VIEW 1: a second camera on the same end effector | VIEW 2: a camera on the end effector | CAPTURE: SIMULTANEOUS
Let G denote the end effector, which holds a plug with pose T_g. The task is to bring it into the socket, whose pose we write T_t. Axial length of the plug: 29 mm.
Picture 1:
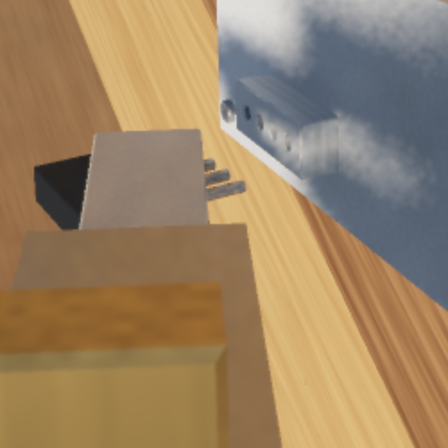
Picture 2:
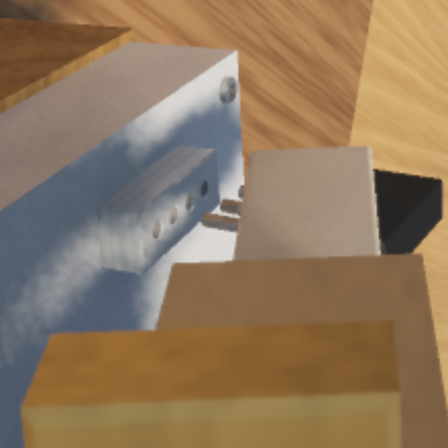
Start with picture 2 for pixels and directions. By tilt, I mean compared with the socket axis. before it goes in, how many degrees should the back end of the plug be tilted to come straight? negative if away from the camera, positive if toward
-4°
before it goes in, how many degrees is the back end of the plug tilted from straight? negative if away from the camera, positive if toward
+4°
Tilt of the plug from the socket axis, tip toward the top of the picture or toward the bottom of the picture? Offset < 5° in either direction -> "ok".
ok
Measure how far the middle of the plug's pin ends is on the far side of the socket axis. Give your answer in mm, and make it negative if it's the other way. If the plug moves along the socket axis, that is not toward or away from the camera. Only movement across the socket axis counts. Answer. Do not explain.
-4.9
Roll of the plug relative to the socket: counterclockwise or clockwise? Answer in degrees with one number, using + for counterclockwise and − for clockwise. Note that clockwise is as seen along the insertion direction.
0
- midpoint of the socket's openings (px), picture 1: [265, 127]
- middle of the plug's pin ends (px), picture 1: [220, 169]
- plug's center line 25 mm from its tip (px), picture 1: [80, 203]
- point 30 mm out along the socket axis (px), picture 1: [99, 159]
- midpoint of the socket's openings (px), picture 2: [182, 208]
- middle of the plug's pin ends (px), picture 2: [232, 198]
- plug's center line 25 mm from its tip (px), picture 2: [389, 225]
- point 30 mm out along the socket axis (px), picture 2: [368, 233]
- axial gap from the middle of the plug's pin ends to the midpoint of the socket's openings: 10.2 mm
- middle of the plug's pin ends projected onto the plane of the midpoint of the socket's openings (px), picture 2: [170, 190]
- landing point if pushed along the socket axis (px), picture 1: [275, 158]
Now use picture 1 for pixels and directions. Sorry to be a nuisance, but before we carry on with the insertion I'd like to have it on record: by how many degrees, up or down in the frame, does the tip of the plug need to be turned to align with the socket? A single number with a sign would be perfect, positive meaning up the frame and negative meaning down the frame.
-2°
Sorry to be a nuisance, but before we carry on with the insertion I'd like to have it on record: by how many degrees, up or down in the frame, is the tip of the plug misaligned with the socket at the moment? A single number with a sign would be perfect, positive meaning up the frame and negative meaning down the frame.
+2°
